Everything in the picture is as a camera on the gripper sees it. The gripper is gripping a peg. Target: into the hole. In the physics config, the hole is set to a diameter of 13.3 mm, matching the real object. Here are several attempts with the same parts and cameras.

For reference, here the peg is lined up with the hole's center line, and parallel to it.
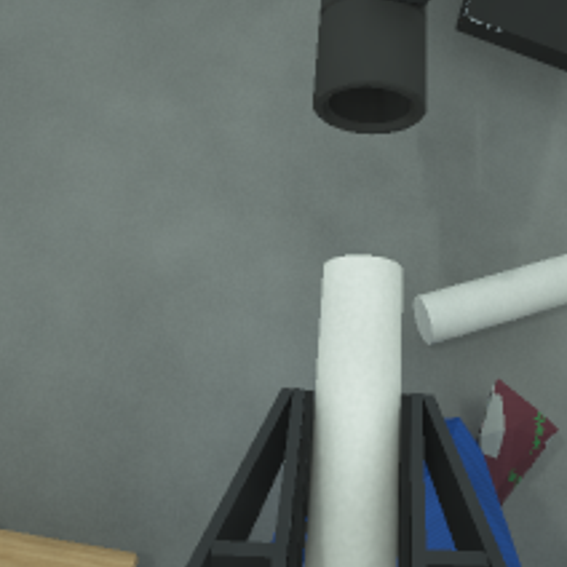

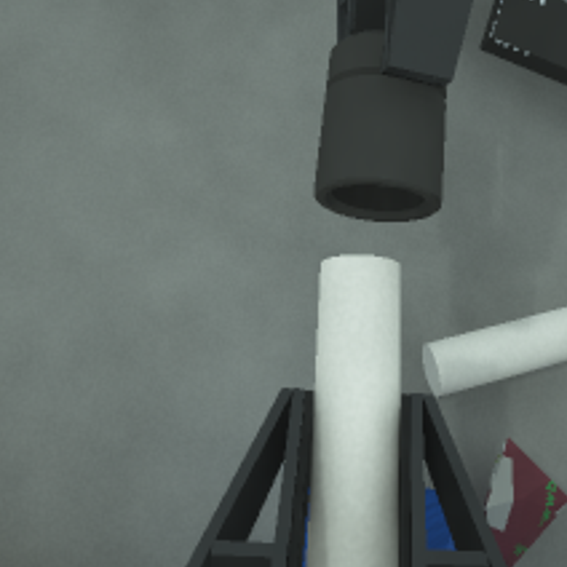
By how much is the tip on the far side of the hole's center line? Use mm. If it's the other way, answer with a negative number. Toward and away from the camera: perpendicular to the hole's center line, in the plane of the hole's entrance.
5.4
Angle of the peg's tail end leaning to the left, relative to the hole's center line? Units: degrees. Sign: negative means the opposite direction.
-4

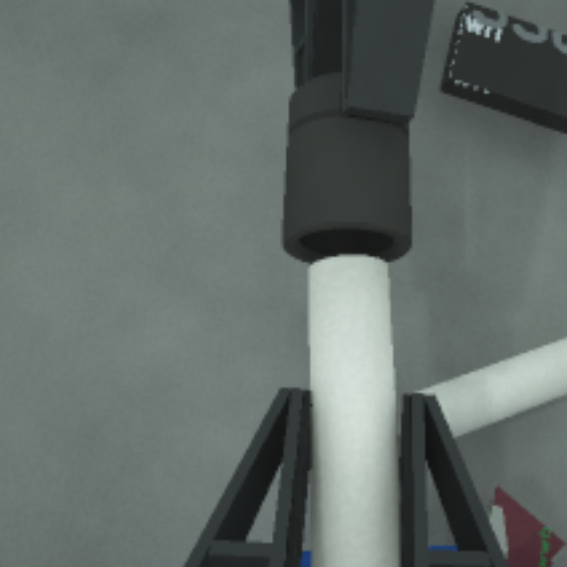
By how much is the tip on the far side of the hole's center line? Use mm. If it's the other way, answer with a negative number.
5.5
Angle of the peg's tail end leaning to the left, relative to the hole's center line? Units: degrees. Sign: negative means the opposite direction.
-3

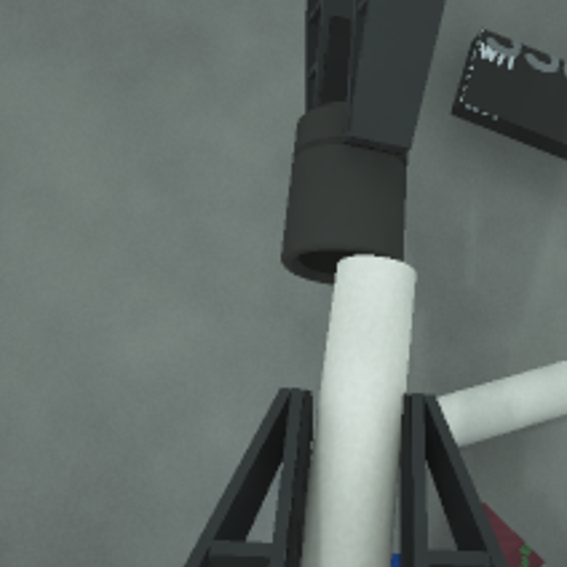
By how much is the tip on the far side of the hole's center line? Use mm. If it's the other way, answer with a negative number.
-4.8
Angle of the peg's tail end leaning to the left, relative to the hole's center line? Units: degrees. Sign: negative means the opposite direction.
3

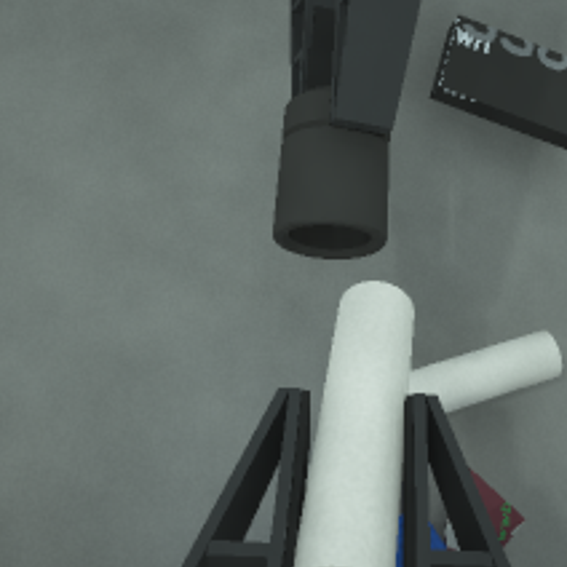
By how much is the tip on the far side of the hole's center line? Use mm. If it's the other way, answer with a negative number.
-1.7
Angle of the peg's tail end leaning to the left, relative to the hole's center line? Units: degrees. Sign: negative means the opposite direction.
5

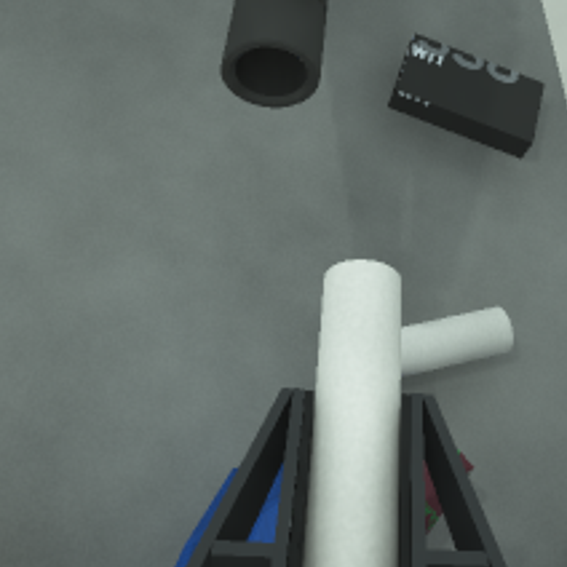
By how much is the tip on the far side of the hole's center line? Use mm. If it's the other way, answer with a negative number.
-3.6
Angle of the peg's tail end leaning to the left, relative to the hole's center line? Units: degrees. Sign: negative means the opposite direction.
0

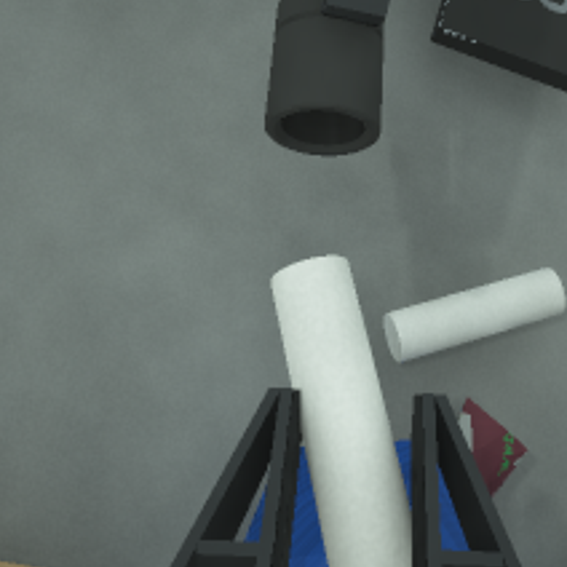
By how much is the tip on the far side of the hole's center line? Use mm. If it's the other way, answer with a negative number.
0.5
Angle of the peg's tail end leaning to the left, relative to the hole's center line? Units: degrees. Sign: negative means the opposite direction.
-17

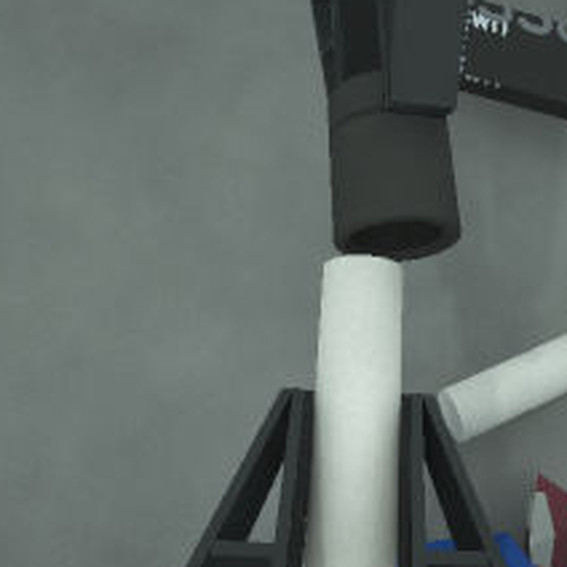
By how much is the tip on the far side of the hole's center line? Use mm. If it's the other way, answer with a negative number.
4.0
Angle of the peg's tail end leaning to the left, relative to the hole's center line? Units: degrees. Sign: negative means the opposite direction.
6
